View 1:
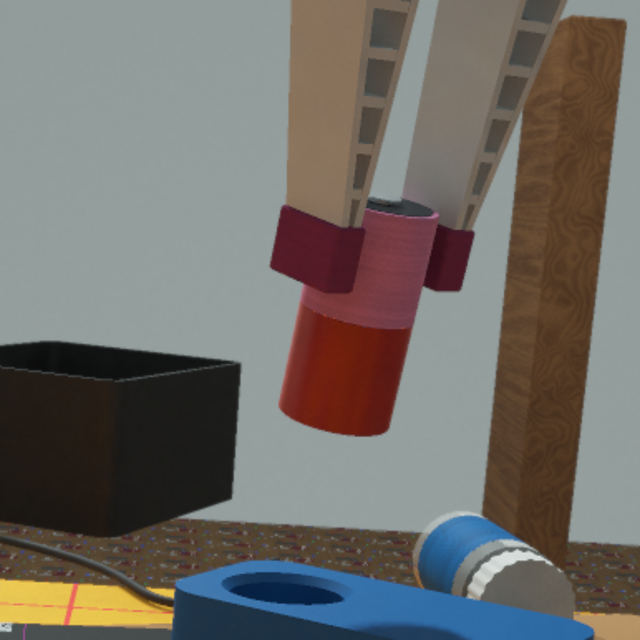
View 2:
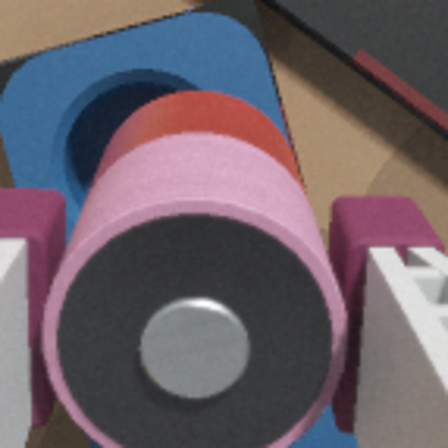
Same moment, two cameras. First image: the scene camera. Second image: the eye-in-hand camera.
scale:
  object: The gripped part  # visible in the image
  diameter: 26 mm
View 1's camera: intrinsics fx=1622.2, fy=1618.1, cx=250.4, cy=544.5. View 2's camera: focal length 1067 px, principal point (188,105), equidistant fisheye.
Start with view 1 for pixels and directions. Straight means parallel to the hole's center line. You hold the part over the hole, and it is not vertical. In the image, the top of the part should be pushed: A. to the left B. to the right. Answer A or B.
A
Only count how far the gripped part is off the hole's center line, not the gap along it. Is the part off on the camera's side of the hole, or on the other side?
the other side
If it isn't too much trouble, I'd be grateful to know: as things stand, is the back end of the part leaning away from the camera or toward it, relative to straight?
Toward
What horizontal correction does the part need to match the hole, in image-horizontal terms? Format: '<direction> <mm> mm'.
left 7 mm
